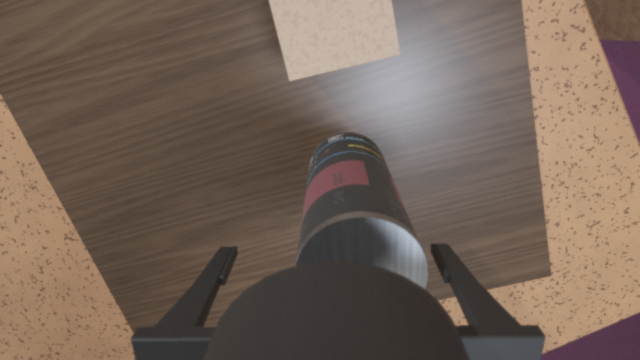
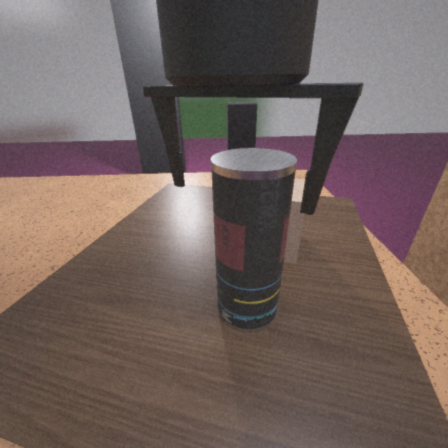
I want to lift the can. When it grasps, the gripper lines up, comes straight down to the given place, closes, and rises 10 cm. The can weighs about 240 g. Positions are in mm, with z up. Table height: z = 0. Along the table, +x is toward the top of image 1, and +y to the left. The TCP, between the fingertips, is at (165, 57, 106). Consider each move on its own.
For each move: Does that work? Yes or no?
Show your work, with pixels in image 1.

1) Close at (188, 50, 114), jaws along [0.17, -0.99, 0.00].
Open fingertips: (248, 226) and (456, 195)
Their height above the table: 114 mm
Way in: clear.
The fingers overlap it by 20 mm from their tips.
They meet a corner or a slope.
That's too steep for friction to hold.
Answer: No

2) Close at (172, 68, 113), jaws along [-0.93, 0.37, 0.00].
Open fingertips: (275, 318) and (347, 153)
Their height above the table: 113 mm
Way in: clear.
The fingers overlap it by 21 mm from their tips.
They meet a corner or a slope.
That's too steep for friction to hold.
Answer: No

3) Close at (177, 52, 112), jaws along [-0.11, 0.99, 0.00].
Open fingertips: (244, 240) and (446, 223)
Their height above the table: 112 mm
Way in: clear.
The fingers overlap it by 22 mm from their tips.
Width at the pads: 50 mm
Once gripped, the pads press on it about 20° from head-on.
Weight: about 240 g
Center of mass: (352, 207), 10 mm horizontally from the middle of where it's gripped
The pads can hold that.
Answer: Yes

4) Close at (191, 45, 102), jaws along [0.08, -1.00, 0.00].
Open fingertips: (260, 200) and (459, 187)
Their height above the table: 102 mm
Way in: clear.
The fingers overlap it by 32 mm from their tips.
They only catch its edge, so the first finger pushes it aside.
Answer: No

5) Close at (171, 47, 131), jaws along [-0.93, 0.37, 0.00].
Open fingertips: (317, 350) and (406, 172)
Their height above the table: 131 mm
Way in: clear.
The fingers overlap it by 3 mm from their tips.
Width at the pads: 52 mm
Once gripped, the pads press on it head-on.
Weight: about 240 g
Center of mass: (352, 207), 2 mm horizontally from the middle of where it's gripped
The pads can hold that.
Answer: Yes

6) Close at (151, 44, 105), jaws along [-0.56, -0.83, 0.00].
Open fingertips: (279, 226) and (430, 318)
Their height above the table: 105 mm
Way in: clear.
The fingers overlap it by 29 mm from their tips.
They meet a corner or a slope.
That's too steep for friction to hold.
Answer: No
